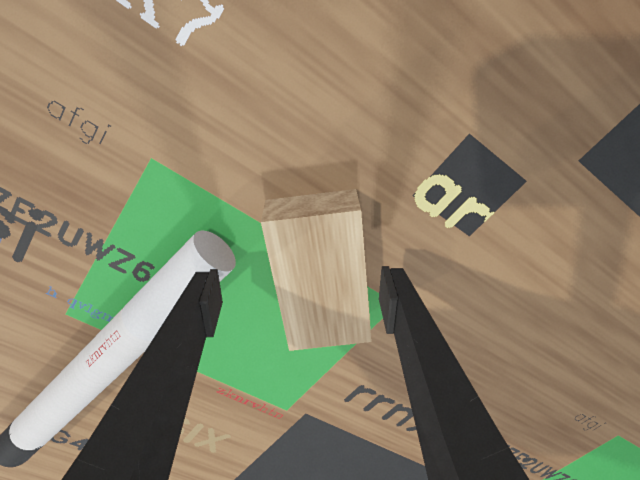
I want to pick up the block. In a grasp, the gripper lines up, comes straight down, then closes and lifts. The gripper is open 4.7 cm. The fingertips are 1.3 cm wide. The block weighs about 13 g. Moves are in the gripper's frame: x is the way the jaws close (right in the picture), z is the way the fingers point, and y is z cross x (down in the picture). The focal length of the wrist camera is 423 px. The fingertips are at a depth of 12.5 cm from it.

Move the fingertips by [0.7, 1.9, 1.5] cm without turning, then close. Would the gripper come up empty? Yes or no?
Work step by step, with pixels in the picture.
Open fingertips: [253, 303] and [388, 301]
Their height above the table: 0.6 cm
Way in: clear.
The fingers overlap it by 0.9 cm from their tips.
Width at the pads: 2.9 cm
Once gripped, the pads press on it about 5° from head-on.
Weight: about 13 g
Center of mass: [320, 274], 1.3 cm horizontally from the middle of where it's gripped
The pads can hold that.
Answer: No

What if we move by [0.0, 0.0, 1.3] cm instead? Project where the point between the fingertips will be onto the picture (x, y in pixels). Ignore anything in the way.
[301, 259]

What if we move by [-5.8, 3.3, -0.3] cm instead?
[126, 373]
